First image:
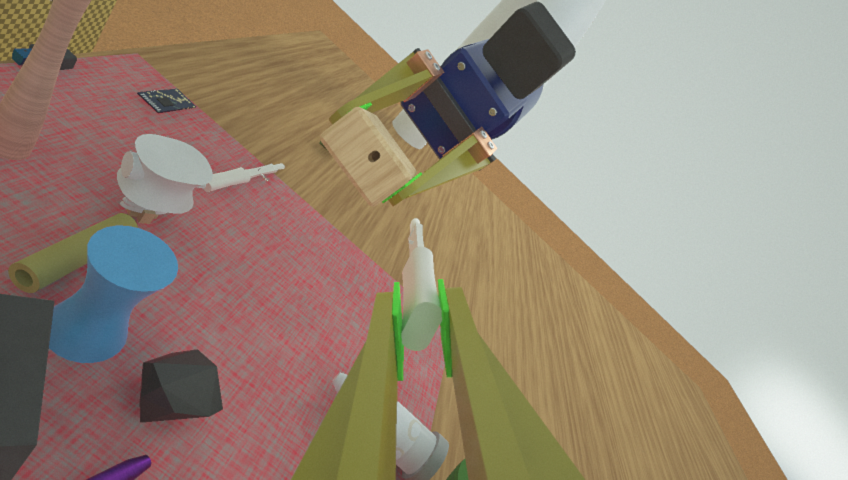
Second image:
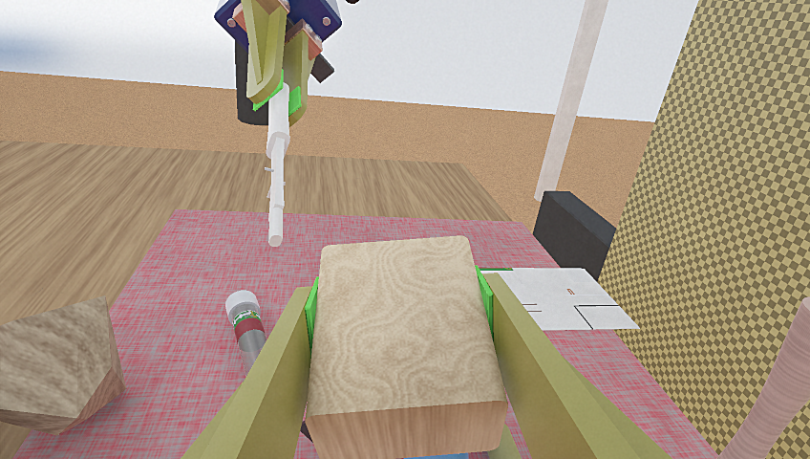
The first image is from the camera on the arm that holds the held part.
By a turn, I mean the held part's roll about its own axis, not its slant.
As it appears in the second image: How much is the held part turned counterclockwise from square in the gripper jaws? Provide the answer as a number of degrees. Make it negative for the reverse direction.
29

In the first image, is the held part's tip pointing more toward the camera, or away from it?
Away

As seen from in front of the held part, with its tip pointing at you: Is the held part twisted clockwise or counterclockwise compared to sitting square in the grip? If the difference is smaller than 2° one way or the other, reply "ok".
Counterclockwise

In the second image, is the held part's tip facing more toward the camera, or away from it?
Toward

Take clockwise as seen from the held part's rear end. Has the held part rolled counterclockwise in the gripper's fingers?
No
